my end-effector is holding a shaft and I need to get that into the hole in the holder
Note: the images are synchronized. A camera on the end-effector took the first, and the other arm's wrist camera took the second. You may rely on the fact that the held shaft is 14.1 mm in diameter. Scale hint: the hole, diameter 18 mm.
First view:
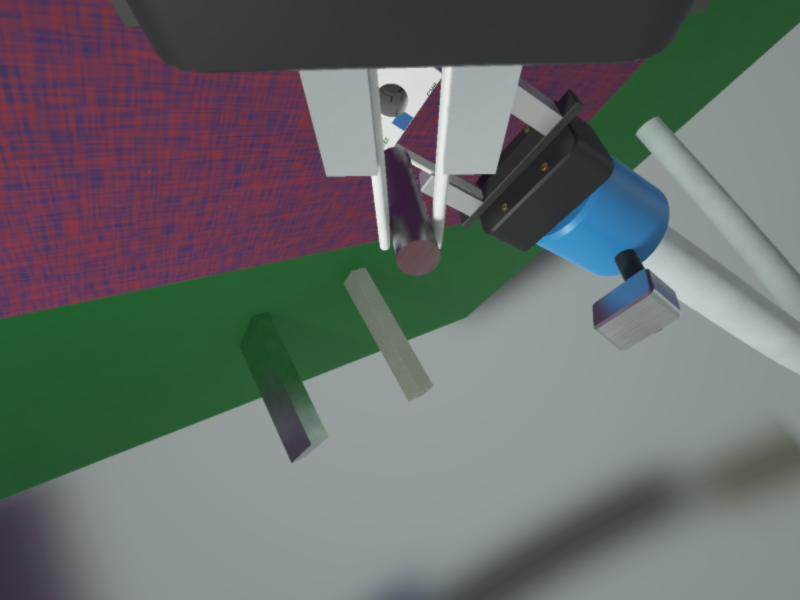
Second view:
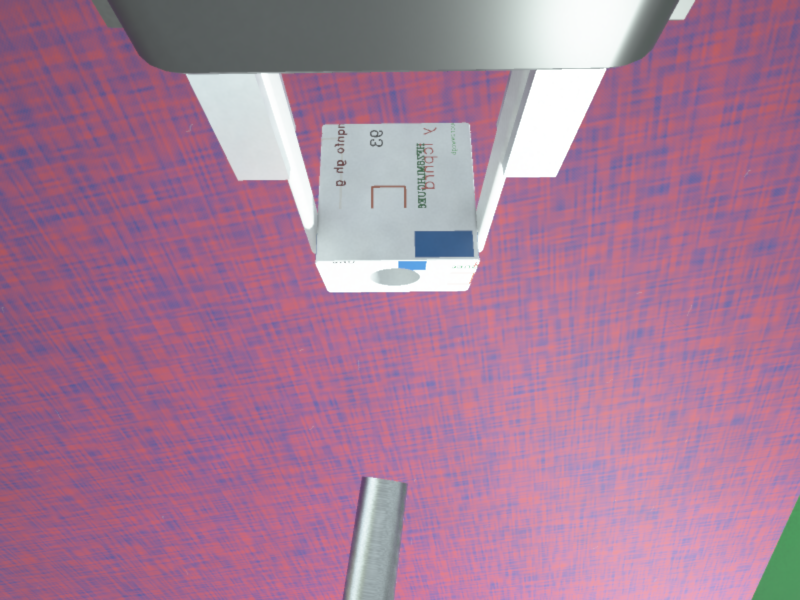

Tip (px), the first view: [394, 162]
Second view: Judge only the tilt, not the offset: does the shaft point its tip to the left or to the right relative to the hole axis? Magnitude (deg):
9° right
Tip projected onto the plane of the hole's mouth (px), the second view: [384, 274]
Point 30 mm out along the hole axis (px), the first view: [388, 126]
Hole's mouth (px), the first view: [391, 100]
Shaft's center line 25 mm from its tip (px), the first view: [401, 191]
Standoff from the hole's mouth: 66.3 mm
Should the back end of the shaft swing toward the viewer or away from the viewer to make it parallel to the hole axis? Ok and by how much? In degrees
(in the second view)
5° away
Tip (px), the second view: [384, 480]
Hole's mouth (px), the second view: [395, 277]
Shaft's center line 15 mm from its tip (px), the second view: [377, 536]
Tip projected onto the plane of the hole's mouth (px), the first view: [400, 98]
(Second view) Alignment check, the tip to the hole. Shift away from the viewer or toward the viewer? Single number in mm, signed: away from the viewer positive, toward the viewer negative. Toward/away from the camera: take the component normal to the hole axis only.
3.2
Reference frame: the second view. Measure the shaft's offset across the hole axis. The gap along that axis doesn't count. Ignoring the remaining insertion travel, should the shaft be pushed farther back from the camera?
Yes.
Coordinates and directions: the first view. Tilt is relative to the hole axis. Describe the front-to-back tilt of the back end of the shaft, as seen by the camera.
Leaning toward the camera
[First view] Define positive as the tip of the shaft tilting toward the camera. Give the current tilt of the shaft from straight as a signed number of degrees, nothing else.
-5
